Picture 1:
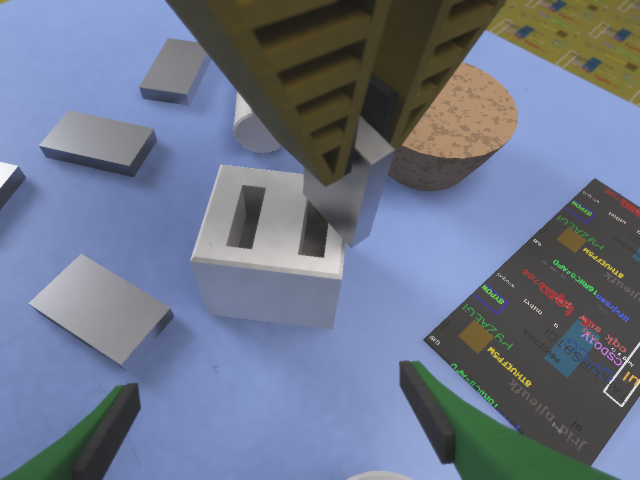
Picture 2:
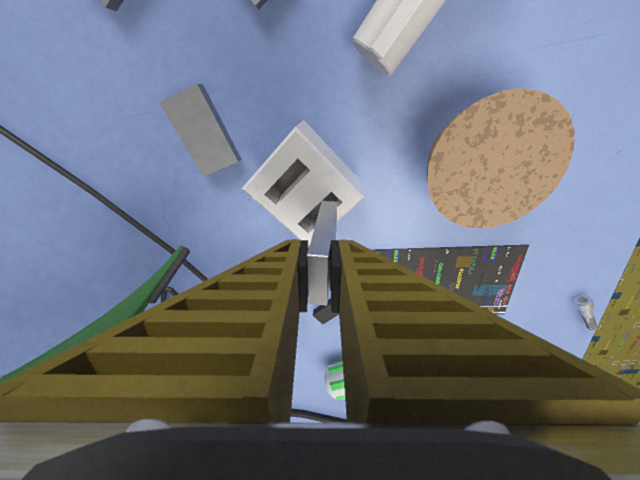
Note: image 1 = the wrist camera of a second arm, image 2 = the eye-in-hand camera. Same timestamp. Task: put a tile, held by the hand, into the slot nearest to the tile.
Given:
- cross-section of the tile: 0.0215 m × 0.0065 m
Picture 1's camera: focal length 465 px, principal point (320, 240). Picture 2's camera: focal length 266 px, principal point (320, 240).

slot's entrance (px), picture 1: (315, 223)
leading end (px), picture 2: (329, 223)
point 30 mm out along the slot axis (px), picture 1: (321, 147)
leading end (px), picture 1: (335, 214)
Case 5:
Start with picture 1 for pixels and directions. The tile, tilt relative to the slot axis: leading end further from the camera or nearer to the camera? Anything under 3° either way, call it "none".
further
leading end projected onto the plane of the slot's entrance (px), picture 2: (329, 219)
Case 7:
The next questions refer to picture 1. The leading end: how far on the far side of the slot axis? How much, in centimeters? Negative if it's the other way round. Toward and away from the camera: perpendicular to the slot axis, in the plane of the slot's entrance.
0.09
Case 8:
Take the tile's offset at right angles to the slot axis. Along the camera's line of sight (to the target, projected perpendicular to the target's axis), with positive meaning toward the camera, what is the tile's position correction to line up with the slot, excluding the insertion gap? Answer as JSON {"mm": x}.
{"mm": 0.9}
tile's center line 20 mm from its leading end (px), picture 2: (324, 249)
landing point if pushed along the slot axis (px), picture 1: (334, 223)
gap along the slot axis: 0.39 cm
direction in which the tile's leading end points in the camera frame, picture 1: [-0.04, 0.45, 0.89]
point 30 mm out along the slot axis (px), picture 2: (315, 246)
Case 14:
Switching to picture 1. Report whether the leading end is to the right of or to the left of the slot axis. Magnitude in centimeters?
0.53 cm right
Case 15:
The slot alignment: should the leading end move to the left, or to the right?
left
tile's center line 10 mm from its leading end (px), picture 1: (338, 195)
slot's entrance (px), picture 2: (319, 213)
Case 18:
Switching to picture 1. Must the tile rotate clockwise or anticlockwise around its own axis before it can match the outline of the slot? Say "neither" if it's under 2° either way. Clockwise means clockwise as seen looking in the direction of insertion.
clockwise
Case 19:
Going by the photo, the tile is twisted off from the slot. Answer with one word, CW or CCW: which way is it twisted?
CCW
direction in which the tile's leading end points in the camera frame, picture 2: [0.13, -0.55, 0.82]
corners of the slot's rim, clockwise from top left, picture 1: (307, 192), (331, 195), (324, 257), (297, 254)
